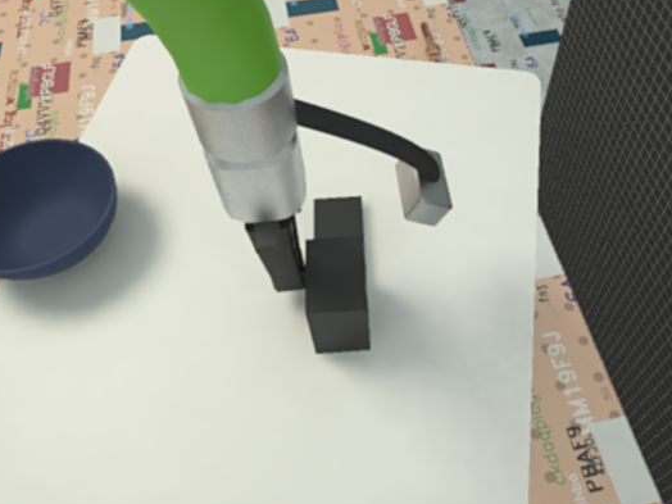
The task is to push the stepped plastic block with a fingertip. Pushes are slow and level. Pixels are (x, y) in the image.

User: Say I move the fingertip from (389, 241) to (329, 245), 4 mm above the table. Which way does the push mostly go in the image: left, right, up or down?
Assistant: left

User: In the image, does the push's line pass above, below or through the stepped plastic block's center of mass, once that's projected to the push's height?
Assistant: Above it

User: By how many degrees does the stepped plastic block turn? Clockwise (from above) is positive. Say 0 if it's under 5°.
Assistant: -32
